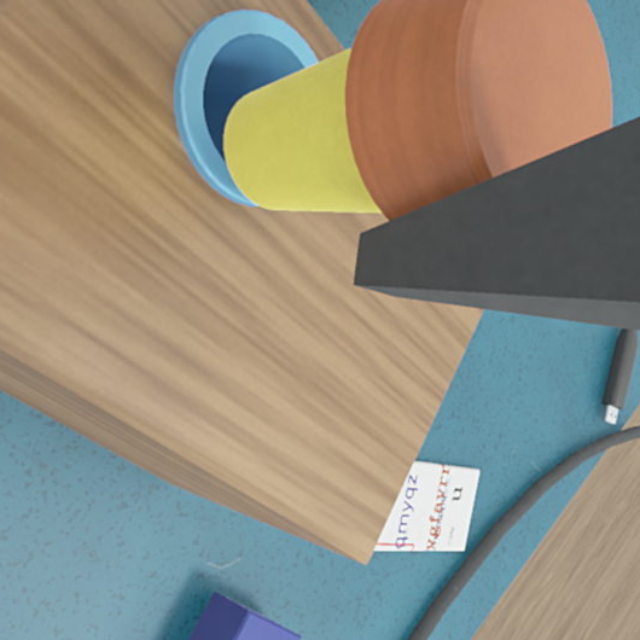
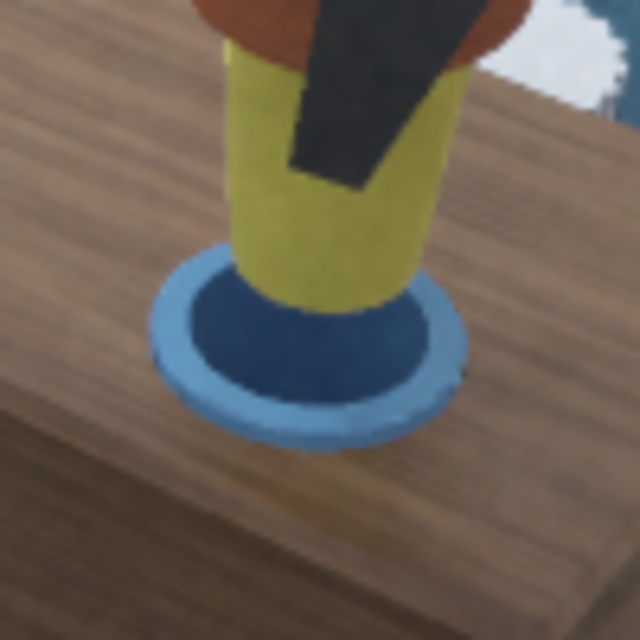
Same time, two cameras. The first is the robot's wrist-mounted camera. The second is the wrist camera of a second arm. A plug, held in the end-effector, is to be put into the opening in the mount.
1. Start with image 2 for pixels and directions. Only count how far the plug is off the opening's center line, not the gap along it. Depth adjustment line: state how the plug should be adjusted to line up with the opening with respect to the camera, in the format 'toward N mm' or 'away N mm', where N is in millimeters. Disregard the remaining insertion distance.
toward 6.3 mm
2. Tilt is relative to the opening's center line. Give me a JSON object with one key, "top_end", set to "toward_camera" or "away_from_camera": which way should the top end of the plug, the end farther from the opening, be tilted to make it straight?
{"top_end": "away_from_camera"}
